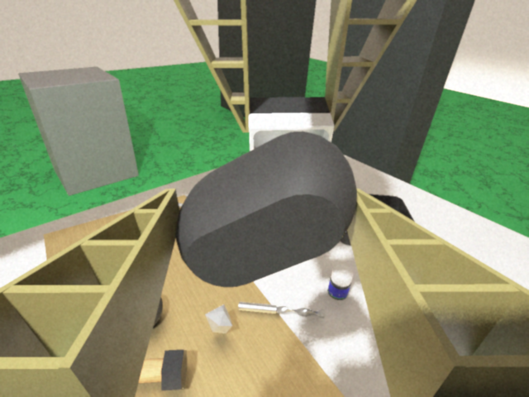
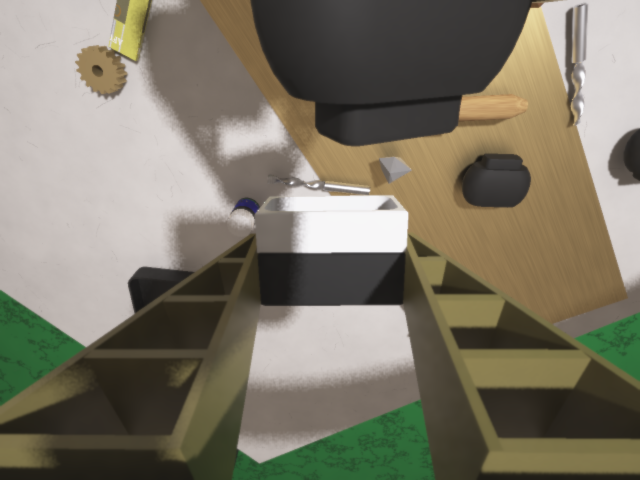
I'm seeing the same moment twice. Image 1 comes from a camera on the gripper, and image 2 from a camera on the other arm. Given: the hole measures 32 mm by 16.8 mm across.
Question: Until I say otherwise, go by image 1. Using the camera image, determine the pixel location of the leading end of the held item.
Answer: (262, 165)
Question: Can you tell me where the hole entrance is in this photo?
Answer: (290, 146)
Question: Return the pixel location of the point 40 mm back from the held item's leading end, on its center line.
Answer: (262, 236)
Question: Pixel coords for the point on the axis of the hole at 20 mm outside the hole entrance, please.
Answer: (295, 178)
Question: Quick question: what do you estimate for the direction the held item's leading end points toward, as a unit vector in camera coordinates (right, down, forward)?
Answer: [-0.01, -0.58, 0.82]
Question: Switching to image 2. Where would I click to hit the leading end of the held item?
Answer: (386, 131)
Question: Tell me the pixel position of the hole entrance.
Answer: (330, 203)
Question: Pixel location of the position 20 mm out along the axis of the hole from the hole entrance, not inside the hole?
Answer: (330, 119)
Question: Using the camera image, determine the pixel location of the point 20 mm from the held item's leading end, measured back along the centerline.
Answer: (396, 29)
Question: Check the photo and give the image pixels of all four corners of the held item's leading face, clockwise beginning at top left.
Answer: (313, 131), (414, 118), (458, 131), (348, 148)
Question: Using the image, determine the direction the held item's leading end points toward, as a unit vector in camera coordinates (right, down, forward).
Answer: [-0.01, 0.87, 0.50]
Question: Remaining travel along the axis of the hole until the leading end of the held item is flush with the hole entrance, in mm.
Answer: 17.3 mm
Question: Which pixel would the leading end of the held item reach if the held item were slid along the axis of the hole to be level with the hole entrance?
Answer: (383, 206)
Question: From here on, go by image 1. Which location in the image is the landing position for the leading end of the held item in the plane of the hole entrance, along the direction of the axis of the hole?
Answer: (261, 137)
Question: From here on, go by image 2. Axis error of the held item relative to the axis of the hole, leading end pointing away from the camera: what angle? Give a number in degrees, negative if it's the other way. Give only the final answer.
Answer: 12
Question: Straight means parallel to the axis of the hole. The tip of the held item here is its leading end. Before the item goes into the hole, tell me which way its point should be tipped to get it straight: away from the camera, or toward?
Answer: Toward
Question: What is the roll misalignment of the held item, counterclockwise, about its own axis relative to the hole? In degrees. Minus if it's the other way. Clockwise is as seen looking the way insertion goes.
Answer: 30
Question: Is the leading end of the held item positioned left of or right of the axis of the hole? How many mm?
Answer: Right, 12.9 mm
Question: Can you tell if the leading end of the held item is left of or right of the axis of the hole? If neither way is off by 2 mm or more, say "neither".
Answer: Right
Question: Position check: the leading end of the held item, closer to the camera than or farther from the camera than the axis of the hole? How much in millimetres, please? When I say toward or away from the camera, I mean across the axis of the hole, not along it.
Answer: Closer, 3.7 mm
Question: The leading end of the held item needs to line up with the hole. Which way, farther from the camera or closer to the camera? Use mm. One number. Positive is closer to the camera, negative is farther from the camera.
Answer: -3.7
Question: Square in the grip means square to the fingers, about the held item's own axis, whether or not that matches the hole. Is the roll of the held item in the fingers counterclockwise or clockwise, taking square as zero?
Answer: Counterclockwise
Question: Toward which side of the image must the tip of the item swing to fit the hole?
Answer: Right
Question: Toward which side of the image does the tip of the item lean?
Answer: Left
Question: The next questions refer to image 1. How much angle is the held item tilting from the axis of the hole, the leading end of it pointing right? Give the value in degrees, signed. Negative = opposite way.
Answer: 0
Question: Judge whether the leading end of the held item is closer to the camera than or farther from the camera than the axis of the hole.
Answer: Closer
